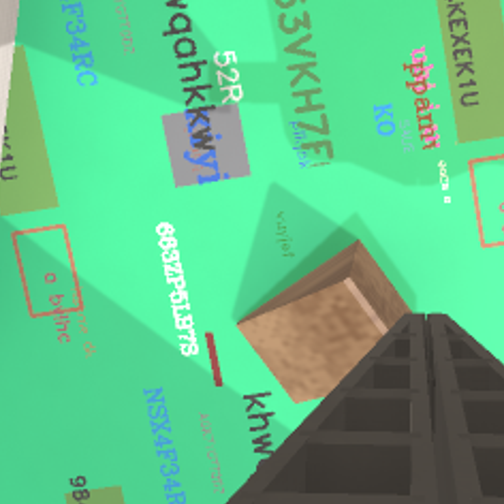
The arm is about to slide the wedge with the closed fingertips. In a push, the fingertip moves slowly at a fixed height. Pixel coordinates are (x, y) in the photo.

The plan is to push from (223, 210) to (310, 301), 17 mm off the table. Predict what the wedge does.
It slides along with almost no turn.
